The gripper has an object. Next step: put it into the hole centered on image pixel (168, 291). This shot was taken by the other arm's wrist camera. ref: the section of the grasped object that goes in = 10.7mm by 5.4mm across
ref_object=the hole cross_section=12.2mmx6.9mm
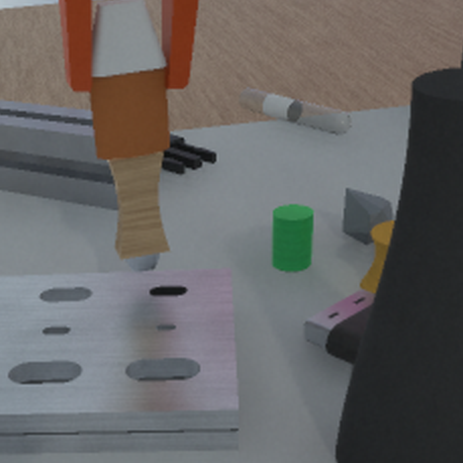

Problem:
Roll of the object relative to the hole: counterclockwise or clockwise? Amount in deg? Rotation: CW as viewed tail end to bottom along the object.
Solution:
Hard to tell from this view: somewhere between 3.0 deg clockwise and 25.0 deg counterclockwise. A closer look or another angle would help.
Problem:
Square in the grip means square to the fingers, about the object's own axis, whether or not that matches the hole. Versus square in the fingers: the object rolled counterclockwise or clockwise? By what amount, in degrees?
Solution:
Hard to tell from this view: probably between 6.0 deg clockwise and 23.0 deg counterclockwise. A closer look or another angle would help.
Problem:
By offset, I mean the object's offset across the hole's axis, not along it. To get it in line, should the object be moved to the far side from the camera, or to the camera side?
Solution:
To the camera side, 6 mm.
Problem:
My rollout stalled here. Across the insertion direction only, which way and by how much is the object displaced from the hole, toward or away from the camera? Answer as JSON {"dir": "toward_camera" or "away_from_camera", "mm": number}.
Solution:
{"dir": "away_from_camera", "mm": 6}
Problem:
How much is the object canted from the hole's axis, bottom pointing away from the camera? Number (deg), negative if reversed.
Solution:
1.1
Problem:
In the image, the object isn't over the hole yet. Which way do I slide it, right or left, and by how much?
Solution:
Right, 7 mm
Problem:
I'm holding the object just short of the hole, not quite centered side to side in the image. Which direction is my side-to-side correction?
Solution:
Rightward.
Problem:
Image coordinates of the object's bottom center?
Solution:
(143, 268)
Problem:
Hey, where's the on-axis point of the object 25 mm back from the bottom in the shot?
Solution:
(137, 193)
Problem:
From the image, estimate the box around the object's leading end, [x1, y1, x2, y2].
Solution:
[132, 264, 155, 272]
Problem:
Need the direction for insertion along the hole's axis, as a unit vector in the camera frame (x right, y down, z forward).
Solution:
[0.07, 0.82, 0.57]
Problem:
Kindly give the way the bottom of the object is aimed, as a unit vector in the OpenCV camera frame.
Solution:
[0.09, 0.81, 0.58]
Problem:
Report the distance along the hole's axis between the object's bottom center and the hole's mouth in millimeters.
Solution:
6 mm
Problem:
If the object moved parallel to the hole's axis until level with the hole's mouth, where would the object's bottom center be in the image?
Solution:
(145, 284)
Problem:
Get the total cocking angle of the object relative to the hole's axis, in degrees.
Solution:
1.5
